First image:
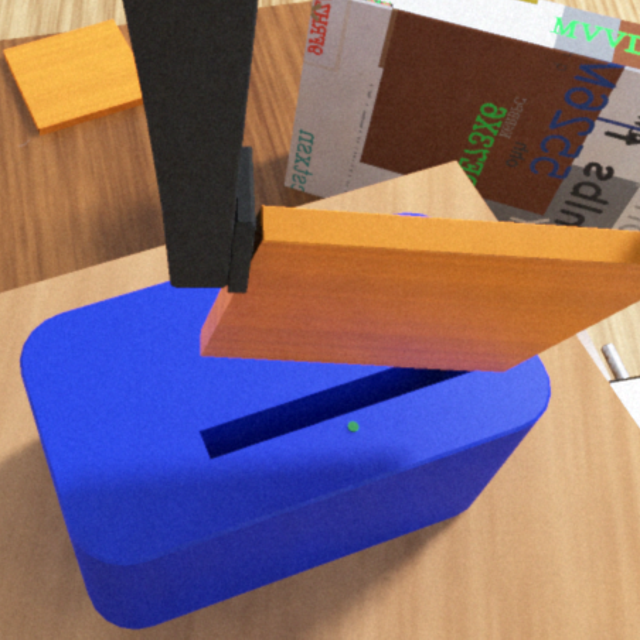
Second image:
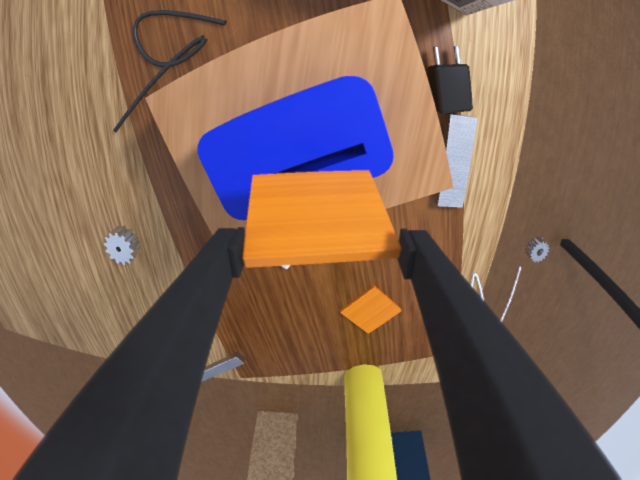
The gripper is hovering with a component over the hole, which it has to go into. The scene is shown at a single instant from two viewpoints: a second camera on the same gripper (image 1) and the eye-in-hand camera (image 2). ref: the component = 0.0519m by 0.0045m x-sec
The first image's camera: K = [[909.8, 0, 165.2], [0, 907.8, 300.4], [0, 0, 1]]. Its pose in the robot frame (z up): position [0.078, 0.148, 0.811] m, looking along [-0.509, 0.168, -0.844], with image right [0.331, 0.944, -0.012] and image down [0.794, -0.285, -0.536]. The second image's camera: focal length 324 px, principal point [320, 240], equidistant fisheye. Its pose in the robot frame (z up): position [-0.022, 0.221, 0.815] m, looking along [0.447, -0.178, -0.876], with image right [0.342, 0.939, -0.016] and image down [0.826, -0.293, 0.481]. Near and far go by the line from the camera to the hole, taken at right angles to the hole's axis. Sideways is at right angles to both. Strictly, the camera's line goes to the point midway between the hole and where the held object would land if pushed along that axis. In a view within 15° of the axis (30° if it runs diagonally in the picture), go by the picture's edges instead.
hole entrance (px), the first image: [339, 400]
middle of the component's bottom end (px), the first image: [353, 351]
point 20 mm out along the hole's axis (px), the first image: [357, 347]
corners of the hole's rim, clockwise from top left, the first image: [198, 431], [459, 345], [475, 370], [210, 459]
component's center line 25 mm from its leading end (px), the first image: [405, 306]
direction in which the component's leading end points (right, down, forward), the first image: [-0.10, 0.31, 0.94]
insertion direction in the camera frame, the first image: [0.01, 0.54, 0.84]
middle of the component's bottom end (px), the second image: [311, 176]
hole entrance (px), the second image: [313, 165]
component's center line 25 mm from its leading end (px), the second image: [316, 210]
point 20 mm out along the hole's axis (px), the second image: [312, 177]
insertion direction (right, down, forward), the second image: [0.02, -0.48, 0.88]
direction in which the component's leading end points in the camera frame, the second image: [-0.10, -0.68, 0.73]
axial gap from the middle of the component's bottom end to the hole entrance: 18.3 mm
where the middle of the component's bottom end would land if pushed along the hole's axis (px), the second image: [313, 165]
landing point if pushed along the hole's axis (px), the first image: [337, 400]
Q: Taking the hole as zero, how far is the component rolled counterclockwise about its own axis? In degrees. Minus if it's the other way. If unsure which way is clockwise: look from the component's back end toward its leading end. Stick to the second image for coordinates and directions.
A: -20
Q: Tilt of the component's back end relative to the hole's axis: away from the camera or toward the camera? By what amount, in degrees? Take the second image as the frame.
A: away, 13 deg
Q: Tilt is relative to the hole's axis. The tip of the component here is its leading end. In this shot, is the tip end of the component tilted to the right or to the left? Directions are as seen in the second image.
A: It's tilted to the left.
